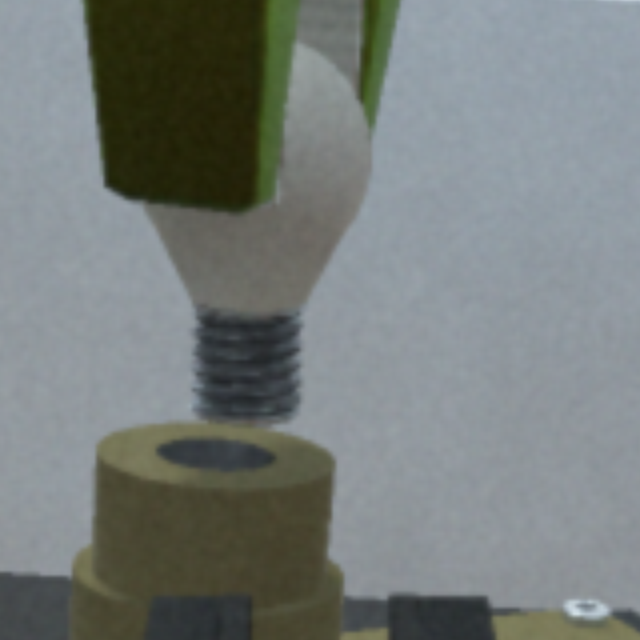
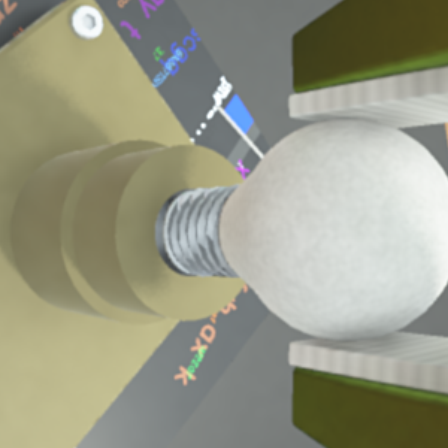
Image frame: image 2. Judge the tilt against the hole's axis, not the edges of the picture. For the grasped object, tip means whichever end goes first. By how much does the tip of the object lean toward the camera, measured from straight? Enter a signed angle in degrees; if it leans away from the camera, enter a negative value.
2°

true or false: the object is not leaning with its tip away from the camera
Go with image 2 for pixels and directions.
true

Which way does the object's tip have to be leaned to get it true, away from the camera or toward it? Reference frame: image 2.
Away

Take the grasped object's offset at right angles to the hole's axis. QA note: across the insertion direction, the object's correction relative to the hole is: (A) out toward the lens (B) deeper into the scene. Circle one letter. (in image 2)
B

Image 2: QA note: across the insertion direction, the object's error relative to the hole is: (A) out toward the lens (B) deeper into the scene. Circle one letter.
A

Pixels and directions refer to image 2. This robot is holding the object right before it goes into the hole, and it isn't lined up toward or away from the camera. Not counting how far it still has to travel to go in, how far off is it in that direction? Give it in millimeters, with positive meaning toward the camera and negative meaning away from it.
+3.0 mm
